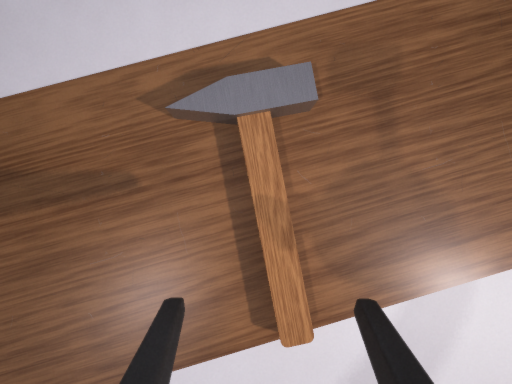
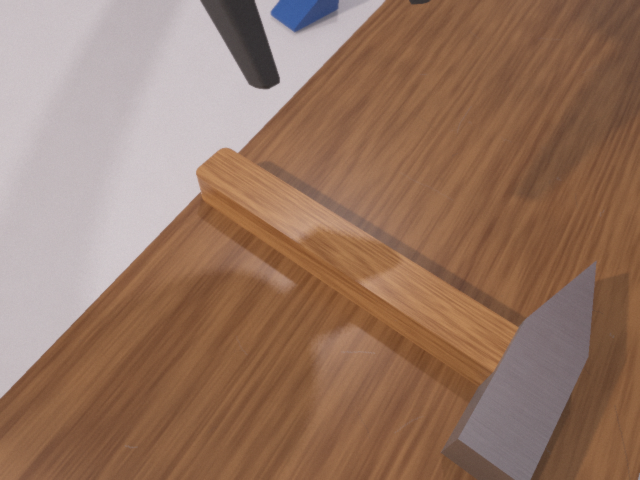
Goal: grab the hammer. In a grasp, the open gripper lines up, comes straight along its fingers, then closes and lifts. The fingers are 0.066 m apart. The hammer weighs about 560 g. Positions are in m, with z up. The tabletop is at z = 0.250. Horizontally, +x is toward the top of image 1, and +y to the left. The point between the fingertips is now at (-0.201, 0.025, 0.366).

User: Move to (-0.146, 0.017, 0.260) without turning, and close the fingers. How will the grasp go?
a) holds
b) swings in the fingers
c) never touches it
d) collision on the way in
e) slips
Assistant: b

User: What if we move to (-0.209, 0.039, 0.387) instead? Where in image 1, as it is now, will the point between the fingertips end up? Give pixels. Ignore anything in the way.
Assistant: (230, 355)

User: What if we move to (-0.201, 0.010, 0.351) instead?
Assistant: (300, 291)
